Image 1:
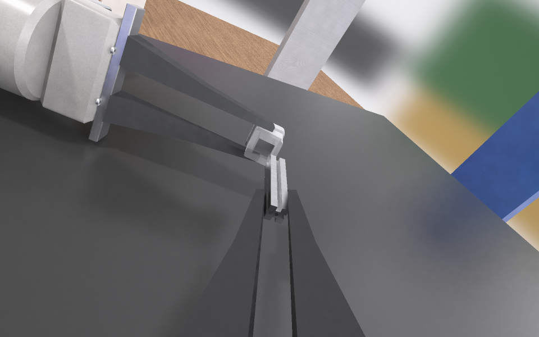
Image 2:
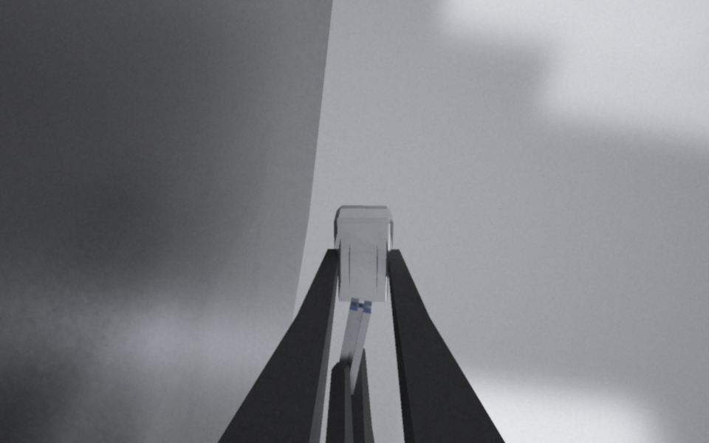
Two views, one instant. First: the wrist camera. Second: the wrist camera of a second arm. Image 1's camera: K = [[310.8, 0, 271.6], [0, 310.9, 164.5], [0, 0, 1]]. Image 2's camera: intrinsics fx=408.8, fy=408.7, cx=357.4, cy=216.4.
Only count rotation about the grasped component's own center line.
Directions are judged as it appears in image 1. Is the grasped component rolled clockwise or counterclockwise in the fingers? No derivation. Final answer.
clockwise
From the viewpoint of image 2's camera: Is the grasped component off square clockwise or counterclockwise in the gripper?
counterclockwise
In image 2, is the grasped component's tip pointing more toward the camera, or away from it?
toward
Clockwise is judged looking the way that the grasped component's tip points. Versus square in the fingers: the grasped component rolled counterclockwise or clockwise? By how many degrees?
clockwise, 22.2°
